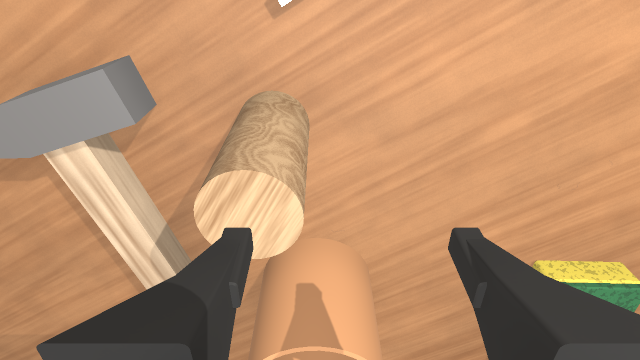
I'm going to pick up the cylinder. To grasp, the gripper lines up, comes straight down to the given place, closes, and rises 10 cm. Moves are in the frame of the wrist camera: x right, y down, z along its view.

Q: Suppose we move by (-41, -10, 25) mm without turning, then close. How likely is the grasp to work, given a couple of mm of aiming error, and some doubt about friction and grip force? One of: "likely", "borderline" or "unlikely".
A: unlikely

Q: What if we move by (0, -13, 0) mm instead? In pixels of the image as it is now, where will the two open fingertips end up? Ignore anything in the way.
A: (252, 198) and (449, 197)

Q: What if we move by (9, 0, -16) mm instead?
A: (274, 247) and (500, 247)

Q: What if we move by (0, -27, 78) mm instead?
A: (278, 165) and (399, 165)

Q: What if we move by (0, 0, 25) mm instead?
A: (263, 228) and (427, 228)
